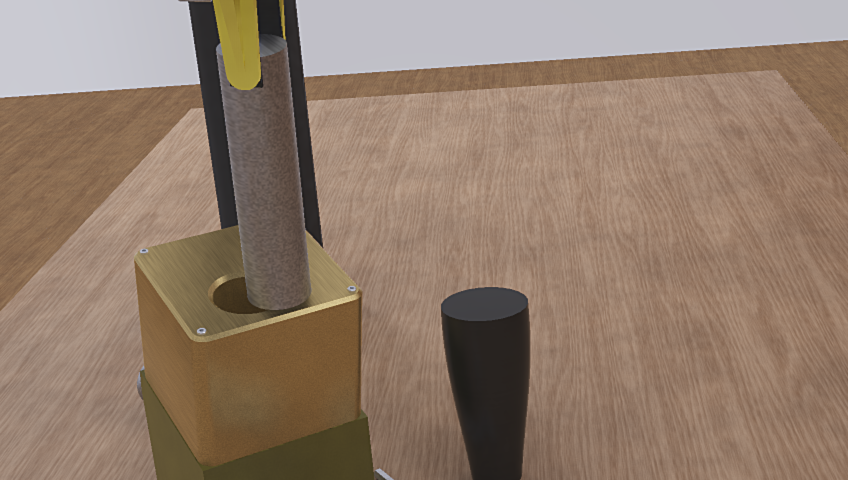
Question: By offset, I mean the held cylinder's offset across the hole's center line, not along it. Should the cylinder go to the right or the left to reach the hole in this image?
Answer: The left
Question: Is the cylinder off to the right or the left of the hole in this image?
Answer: The right
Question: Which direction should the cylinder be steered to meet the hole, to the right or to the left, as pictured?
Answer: It should be steered to the left.
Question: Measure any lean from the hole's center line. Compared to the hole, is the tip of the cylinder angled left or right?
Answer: Right.
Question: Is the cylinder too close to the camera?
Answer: Yes.
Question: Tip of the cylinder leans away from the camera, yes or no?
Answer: No
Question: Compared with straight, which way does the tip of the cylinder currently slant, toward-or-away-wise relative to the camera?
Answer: Toward the camera
